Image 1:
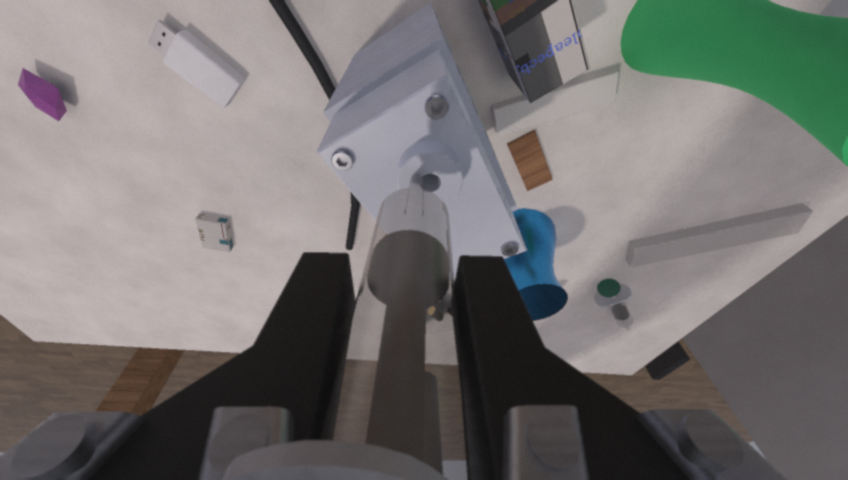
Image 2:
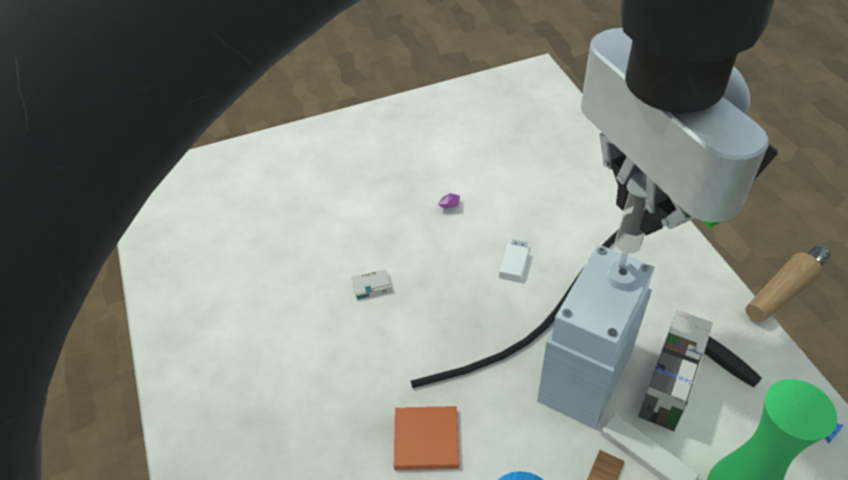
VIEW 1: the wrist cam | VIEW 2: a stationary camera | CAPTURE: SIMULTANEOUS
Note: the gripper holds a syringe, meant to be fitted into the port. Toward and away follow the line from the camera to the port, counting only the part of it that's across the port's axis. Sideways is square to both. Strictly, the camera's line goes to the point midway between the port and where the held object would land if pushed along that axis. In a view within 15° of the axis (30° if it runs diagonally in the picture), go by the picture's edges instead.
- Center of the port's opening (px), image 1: [430, 183]
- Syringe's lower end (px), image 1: [416, 180]
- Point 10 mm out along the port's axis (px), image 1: [431, 203]
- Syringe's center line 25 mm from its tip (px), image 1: [412, 229]
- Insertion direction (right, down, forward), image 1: [-0.02, -0.68, 0.74]
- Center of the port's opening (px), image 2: [623, 271]
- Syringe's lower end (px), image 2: [621, 266]
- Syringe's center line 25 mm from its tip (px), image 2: [629, 240]
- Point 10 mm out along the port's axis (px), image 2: [625, 262]
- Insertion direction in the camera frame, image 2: [0.04, 0.65, 0.76]
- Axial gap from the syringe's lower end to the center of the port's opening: 0 mm
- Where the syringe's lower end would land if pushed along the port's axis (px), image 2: [620, 267]
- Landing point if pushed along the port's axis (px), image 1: [416, 179]
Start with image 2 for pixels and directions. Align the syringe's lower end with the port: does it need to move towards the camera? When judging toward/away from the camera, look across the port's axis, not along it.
Yes
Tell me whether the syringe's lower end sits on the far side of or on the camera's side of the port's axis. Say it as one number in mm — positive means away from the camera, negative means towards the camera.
3
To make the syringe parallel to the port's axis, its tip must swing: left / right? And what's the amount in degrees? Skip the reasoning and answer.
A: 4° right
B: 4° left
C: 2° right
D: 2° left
C
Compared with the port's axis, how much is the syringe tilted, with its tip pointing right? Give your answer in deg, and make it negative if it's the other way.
-2
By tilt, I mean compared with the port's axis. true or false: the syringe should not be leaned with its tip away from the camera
false
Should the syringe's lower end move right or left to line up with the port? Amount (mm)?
2 mm right
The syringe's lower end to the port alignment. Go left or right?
Right
